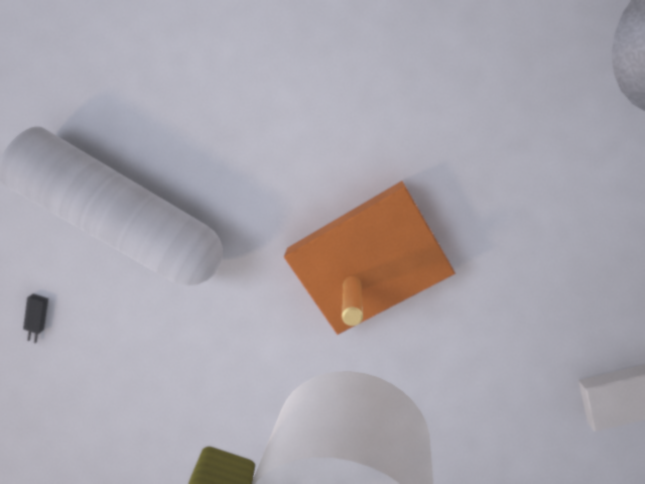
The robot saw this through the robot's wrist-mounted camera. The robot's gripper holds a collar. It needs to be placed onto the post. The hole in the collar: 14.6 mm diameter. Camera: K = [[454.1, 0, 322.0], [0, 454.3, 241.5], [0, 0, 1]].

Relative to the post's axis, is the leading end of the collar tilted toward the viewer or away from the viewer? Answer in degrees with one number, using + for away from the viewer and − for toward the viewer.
3
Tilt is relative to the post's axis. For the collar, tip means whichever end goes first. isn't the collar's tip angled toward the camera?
no
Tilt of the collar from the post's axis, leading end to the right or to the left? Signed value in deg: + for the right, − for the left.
6
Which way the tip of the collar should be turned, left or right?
It should be turned to the left.
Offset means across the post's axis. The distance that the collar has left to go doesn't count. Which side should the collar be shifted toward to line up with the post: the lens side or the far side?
the far side
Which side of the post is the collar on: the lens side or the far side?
the lens side
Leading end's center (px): (352, 437)
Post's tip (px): (352, 317)
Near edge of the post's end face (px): (352, 309)
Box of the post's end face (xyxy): [344, 309, 360, 324]
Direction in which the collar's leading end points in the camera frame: [0.17, -0.28, 0.95]
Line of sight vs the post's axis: 28°
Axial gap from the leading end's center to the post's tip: 86.7 mm
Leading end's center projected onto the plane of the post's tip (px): (352, 260)
